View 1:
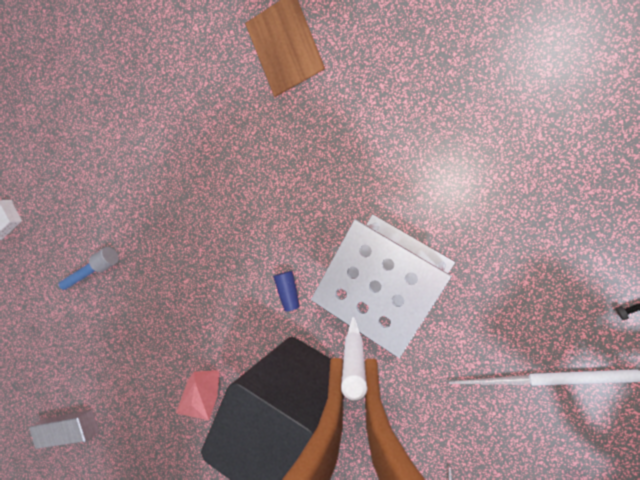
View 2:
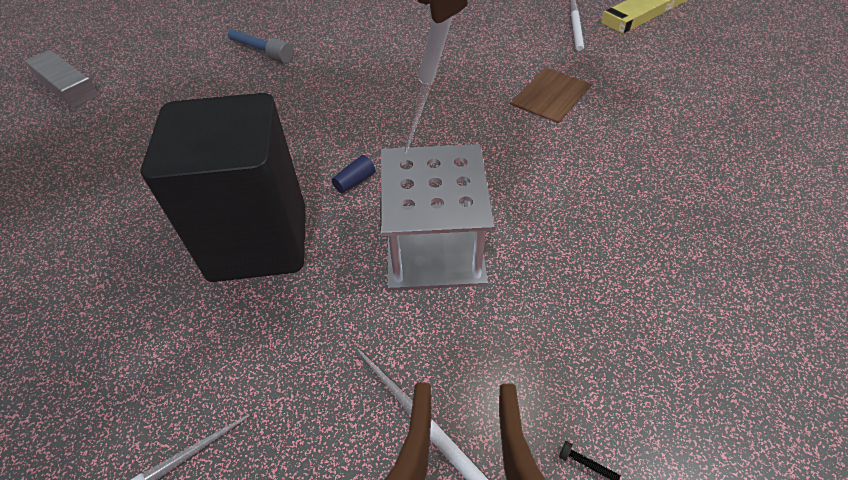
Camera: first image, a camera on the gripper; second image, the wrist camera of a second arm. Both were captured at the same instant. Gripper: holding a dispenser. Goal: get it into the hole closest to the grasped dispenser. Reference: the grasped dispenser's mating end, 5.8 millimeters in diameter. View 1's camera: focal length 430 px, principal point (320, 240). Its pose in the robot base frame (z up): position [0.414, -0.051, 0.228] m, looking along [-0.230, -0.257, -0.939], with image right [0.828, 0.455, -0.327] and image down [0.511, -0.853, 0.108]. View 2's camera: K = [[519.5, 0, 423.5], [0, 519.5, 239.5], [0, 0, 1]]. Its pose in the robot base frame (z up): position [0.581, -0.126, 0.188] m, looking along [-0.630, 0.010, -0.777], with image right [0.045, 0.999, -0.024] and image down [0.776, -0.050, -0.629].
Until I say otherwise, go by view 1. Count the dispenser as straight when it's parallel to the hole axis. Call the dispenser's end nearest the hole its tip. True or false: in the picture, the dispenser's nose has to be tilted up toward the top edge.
True
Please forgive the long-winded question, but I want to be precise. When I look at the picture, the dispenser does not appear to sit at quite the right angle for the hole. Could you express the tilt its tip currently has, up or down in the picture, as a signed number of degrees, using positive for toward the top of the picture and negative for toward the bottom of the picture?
-6.4°
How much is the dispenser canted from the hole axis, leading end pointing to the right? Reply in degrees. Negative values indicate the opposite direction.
-14.6
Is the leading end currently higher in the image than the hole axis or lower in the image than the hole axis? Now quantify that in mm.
0.0 mm
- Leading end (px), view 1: (353, 318)
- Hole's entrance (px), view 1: (362, 307)
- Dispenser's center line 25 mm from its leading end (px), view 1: (353, 328)
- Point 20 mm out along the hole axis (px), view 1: (353, 318)
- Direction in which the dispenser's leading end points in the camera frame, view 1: [0.08, 0.00, 1.00]
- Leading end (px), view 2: (405, 152)
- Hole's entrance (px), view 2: (407, 184)
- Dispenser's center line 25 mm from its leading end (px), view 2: (415, 115)
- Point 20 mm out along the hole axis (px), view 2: (405, 153)
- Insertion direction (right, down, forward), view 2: [0.02, 0.63, 0.78]
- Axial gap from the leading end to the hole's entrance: 20.5 mm
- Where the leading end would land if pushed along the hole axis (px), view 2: (407, 184)
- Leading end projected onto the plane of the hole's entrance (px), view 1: (363, 307)
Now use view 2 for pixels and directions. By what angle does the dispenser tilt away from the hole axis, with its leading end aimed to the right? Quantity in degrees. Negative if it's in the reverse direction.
-12.4
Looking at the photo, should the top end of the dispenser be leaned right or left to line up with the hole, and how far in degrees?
Left, 12.4°
